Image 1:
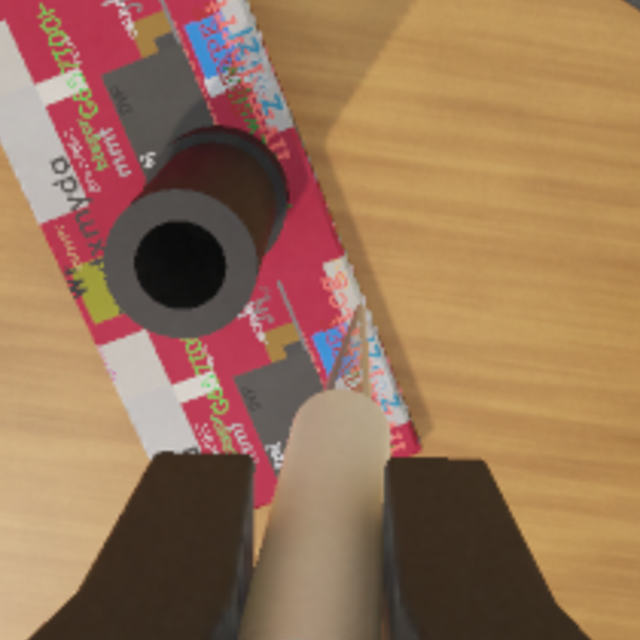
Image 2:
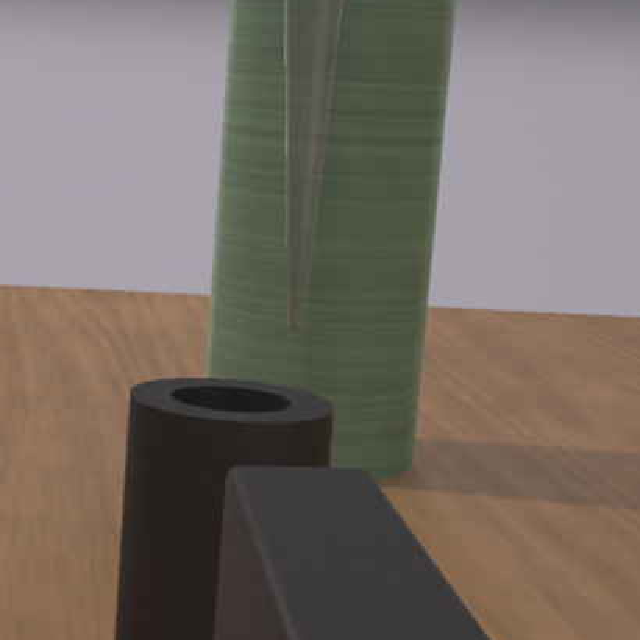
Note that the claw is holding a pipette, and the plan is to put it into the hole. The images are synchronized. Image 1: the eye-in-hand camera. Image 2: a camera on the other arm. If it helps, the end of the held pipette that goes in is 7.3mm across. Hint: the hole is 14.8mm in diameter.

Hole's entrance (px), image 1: (180, 265)
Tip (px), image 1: (360, 308)
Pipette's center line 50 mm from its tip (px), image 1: (339, 447)
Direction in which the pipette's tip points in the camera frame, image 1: [0.07, -0.29, 0.95]
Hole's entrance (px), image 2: (231, 398)
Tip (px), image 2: (294, 327)
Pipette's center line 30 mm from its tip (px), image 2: (311, 36)
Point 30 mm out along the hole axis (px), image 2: (248, 154)
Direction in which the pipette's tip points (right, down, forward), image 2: [-0.04, 1.00, 0.07]
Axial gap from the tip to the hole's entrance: 14.0 mm
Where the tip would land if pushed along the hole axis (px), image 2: (284, 459)
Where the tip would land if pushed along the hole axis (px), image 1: (360, 282)
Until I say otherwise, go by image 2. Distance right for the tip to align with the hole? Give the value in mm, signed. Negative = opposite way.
-6.5
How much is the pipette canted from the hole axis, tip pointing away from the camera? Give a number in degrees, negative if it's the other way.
-3
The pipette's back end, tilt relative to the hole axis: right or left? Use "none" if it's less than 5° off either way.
none
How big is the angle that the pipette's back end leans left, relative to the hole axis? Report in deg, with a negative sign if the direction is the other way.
1
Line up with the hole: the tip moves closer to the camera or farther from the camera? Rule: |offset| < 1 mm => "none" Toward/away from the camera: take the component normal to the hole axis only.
Farther
